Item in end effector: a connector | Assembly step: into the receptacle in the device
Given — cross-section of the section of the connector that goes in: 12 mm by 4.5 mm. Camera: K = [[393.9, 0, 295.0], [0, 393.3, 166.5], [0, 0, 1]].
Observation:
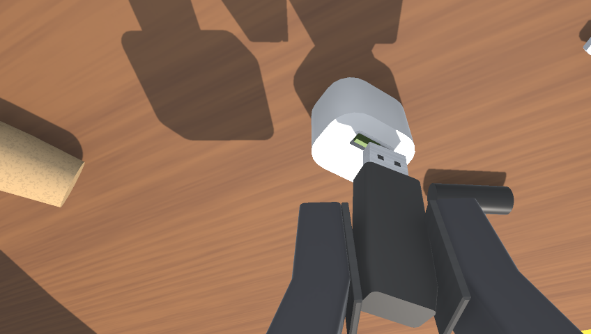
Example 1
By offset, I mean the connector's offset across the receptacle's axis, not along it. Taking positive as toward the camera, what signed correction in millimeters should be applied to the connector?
+1 mm

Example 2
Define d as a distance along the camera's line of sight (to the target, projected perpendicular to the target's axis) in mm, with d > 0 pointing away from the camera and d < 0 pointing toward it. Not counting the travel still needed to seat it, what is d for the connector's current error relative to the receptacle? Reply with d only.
1

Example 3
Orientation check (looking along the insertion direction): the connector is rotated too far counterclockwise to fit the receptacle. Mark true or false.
True

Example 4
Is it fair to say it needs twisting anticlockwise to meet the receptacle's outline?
No

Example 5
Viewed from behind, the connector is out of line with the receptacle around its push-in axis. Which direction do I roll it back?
Clockwise

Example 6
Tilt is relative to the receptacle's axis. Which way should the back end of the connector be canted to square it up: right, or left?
It should be canted right.

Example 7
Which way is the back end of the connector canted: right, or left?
It's canted left.

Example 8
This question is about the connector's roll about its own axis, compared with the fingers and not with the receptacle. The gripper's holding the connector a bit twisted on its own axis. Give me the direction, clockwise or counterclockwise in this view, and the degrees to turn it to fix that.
Counterclockwise, 23°

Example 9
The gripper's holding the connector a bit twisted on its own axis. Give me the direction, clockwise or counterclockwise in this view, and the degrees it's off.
Clockwise, 23°

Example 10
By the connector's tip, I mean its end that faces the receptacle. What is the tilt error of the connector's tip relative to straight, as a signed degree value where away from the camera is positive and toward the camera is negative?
+4°

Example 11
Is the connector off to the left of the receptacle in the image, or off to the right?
It's off to the right.

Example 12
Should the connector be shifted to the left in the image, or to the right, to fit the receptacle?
It should be shifted to the left.

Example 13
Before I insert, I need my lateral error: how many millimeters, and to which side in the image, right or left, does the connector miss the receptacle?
4 mm, right
